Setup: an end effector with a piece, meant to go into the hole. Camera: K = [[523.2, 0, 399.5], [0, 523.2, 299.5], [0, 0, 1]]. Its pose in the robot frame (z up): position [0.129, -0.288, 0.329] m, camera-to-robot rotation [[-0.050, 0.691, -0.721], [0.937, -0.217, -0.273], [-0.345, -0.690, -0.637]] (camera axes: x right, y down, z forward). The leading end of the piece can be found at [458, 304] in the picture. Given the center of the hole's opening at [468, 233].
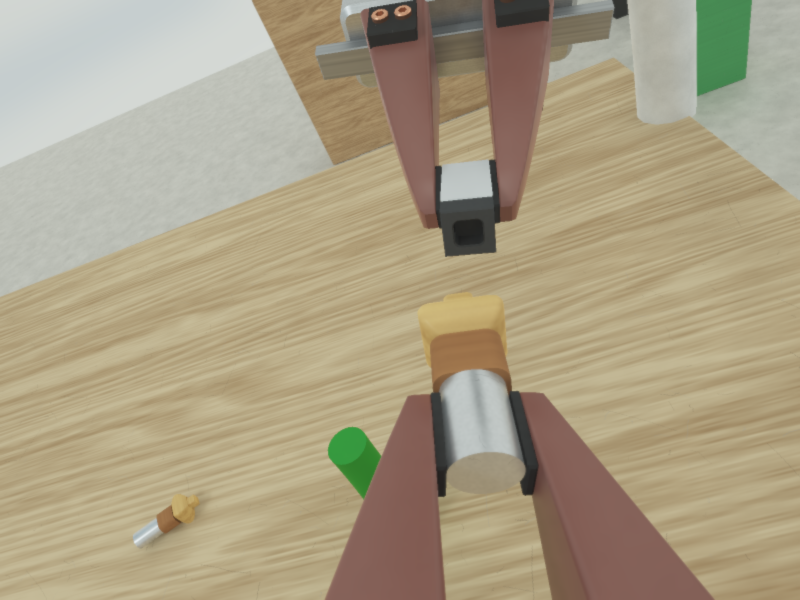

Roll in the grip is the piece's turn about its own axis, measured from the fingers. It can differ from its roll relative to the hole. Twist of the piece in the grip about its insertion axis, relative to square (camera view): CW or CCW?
CCW
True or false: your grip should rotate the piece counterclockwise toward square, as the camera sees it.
False
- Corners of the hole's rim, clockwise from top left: [453, 222], [482, 219], [483, 244], [455, 246]
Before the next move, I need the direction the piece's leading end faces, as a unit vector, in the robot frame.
[-0.99, -0.10, -0.13]
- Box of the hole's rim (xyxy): [453, 219, 483, 246]
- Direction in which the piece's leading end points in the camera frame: [0.00, -0.57, 0.82]
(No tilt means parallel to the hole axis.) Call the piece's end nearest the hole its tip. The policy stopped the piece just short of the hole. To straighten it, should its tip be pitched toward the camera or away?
Its tip should be pitched toward the camera.
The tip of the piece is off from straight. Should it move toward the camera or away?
toward
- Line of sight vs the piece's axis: 36 degrees
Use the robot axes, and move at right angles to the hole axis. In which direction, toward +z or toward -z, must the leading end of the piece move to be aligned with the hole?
+z
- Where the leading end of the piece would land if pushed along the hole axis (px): [458, 261]
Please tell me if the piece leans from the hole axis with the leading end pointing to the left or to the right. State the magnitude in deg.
5 degrees left
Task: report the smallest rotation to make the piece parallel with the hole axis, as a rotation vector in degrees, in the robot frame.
[1, 1, -6]
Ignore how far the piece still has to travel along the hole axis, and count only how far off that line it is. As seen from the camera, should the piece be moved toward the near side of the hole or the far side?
near
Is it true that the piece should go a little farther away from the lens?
No
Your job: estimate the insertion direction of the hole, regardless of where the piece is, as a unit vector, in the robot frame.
[-0.99, 0.00, -0.11]
